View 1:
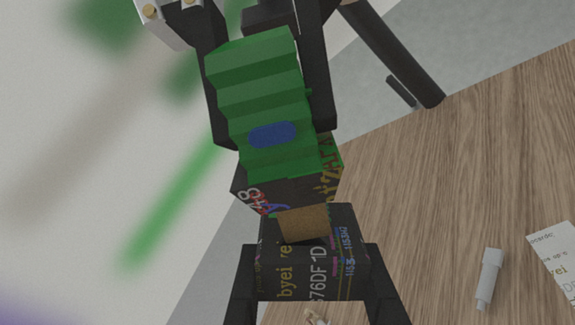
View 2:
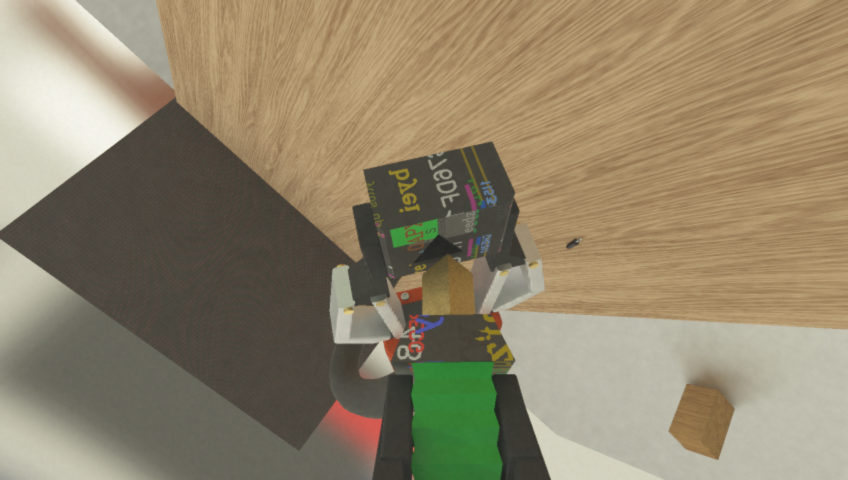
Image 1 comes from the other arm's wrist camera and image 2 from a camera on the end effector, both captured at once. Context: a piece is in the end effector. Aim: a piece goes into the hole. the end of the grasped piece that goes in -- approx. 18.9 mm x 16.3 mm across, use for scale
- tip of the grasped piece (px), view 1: [308, 230]
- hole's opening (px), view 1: [303, 234]
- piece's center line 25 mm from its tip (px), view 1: [293, 181]
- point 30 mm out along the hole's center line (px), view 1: [304, 174]
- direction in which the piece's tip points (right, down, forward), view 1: [0.25, 0.85, 0.47]
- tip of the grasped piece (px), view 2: [447, 266]
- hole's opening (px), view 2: [438, 252]
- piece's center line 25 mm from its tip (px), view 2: [449, 334]
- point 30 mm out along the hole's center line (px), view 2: [462, 330]
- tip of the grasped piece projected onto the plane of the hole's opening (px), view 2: [443, 255]
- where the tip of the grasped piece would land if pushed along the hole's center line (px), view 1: [307, 239]
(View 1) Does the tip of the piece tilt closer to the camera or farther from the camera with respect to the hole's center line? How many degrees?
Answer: 1.9° farther
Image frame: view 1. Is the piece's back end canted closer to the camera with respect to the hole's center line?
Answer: yes
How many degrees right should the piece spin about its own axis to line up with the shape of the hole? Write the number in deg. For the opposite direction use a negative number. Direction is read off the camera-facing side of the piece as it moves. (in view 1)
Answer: -0.2
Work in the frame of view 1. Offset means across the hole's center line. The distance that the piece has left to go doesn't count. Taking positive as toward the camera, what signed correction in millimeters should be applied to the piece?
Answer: -2.9 mm
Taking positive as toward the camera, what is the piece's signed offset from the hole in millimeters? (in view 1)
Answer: +2.9 mm
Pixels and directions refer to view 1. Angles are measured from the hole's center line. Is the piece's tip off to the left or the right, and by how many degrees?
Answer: The right, 13.7°
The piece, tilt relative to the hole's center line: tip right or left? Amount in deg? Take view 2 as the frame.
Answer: 13.8° right
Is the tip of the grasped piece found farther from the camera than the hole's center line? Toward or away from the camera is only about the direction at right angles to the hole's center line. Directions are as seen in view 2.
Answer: yes
